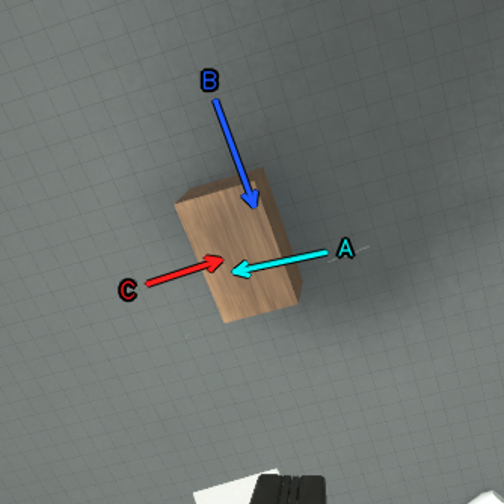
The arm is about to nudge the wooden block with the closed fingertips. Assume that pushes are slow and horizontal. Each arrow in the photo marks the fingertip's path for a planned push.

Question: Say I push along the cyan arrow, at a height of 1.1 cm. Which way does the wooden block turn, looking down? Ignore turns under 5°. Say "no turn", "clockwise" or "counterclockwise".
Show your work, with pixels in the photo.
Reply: The push goes from [325, 252] to [235, 271].
In the photo, it goes mostly left.
The center of mass is at [243, 245].
The push's line passes below the center of mass.
Pushing left, below the center of mass, turns it clockwise.
Answer: clockwise
